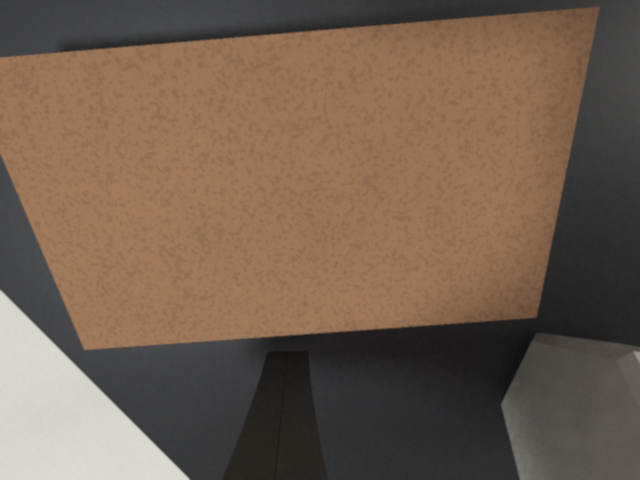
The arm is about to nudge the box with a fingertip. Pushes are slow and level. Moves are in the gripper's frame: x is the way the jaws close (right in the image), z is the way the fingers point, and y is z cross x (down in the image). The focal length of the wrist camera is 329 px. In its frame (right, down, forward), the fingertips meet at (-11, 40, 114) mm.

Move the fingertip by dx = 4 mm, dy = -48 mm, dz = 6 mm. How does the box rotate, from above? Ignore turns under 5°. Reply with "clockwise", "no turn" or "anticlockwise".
no turn

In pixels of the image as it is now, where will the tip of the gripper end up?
(295, 223)

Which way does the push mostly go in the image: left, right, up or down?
up

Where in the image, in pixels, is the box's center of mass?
(297, 198)

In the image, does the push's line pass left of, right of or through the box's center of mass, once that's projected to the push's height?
Through it

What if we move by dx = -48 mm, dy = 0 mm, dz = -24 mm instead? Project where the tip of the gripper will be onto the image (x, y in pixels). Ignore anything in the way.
(111, 426)

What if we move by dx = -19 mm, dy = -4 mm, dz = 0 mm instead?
(230, 347)
